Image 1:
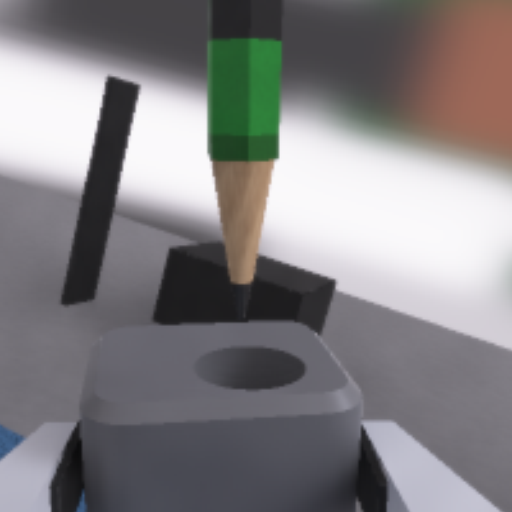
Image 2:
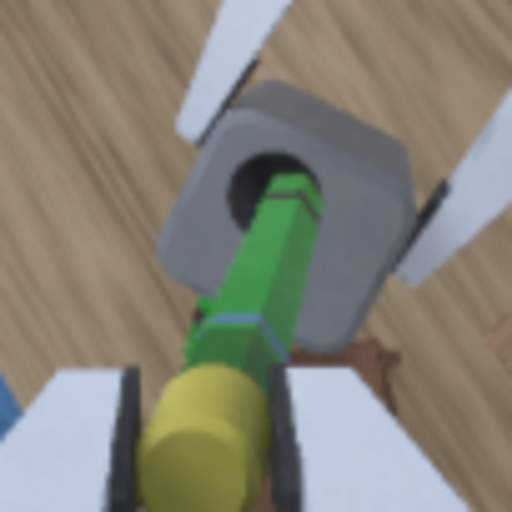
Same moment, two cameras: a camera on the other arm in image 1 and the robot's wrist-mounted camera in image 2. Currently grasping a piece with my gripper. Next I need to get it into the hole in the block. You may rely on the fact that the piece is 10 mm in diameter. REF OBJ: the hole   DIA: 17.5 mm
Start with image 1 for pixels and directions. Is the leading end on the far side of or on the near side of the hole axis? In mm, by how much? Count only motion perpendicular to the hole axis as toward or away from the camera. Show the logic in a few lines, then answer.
Leading end at [241, 319], hole at [249, 366]
Gap along the axis ≈ 10.4 mm
Pushed straight in, it lands at [240, 387]
Its miss has a component of 21.1 px to the near side
Scale that way ≈ 2.66 px/mm
Offset = 21.1 / 2.66 = 7.9 mm
Answer: 7.9 mm to the near side

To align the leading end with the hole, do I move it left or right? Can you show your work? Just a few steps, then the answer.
Leading end at [241, 319], hole at [249, 366]
Gap along the axis ≈ 10.4 mm
Pushed straight in, it lands at [240, 387]
Its miss has a component of 9.0 px left
Scale that way ≈ 6.68 px/mm
Offset = 9.0 / 6.68 = 1.3 mm
Answer: right

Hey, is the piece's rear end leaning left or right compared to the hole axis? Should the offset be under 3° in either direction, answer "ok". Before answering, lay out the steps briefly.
Leading end at [241, 319]
30 mm back along its center line: [243, 96]
If it were straight, that would be at [243, 96]
The difference has a component of 0.2 px right
At about 7.8 px/mm, that's 0.2 / 7.8 = 0.0 mm
Its rear end leans asin(0.0 / 30) = 0° that way
Answer: ok

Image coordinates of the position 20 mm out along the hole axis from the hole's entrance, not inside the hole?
[251, 240]

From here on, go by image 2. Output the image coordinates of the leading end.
[301, 177]

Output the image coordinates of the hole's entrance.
[273, 197]

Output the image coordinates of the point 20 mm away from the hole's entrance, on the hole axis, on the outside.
[264, 219]

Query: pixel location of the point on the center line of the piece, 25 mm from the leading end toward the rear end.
[291, 204]

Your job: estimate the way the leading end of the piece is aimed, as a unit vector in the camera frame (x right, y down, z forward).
[0.12, -0.09, 0.99]

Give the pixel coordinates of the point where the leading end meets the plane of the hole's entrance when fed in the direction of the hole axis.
[304, 167]
